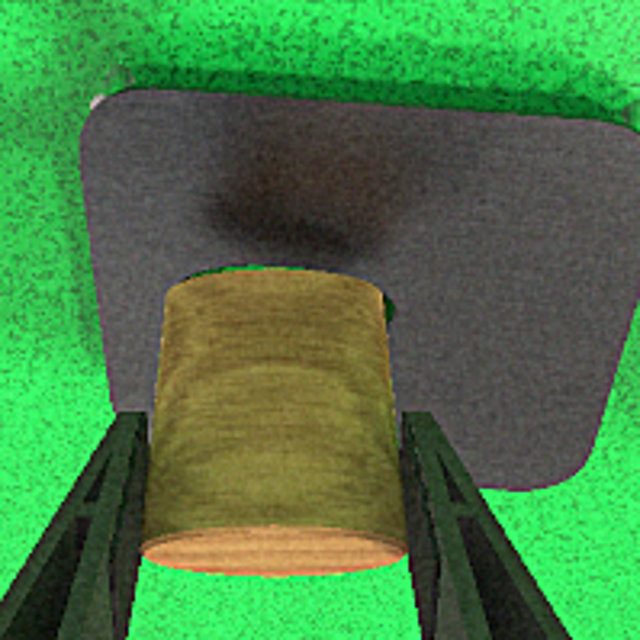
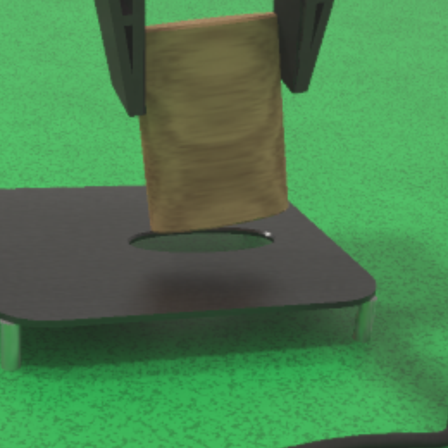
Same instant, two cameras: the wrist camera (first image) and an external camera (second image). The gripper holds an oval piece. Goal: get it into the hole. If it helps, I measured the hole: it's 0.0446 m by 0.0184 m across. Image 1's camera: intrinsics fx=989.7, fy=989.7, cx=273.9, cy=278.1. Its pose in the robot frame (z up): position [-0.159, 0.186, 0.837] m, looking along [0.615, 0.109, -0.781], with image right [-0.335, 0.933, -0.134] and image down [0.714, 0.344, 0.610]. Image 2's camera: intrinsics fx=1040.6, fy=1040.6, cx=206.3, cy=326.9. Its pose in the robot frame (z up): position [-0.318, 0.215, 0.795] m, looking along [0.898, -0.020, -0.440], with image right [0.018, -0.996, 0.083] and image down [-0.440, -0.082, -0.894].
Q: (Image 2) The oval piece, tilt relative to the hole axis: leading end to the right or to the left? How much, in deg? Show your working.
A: Leading end at (220, 220)
50 mm back along its center line: (205, 38)
If it were straight, that would be at (237, 40)
The difference has a component of 32.4 px to the left
At about 3.81 px/mm, that's 32.4 / 3.81 = 8.5 mm
Its tail end leans asin(8.5 / 50) = 10° that way, so its leading end points to the right
Final answer: Right, 10°

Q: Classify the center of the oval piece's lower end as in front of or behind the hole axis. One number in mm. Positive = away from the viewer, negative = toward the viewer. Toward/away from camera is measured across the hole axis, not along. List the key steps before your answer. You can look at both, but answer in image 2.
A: Image 2: leading end at (220, 220), hole at (203, 239)
Image 1: leading end at (274, 293), hole at (284, 305)
Let g be the gap along the axis, d the offset away from image 2's camera, and s the offset to the right in image 2
s ≈ 4.6 mm
In image 2 it looks 5.7 mm out along the axis: 0.93 g + 0.36 d = 5.7
In image 1 it looks -1.7 mm out along the axis: 0.64 g + 0.75 d - 0.17 s = -1.7
Solving: g = 9.9 mm, d = -9.6 mm
Final answer: -9.6

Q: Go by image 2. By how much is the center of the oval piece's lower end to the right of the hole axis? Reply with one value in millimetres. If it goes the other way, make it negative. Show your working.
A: Leading end at (220, 220), hole at (203, 239)
Gap along the axis ≈ 10.0 mm
Pushed straight in, it lands at (217, 253)
Its miss has a component of 15.8 px to the right
Scale that way ≈ 3.44 px/mm
Offset = 15.8 / 3.44 = 4.6 mm
Final answer: 4.6
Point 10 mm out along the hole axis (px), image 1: (278, 337)
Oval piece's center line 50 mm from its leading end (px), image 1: (274, 529)
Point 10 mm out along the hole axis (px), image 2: (205, 207)
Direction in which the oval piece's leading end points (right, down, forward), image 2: [0.09, 0.93, 0.37]
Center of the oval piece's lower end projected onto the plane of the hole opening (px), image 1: (281, 262)
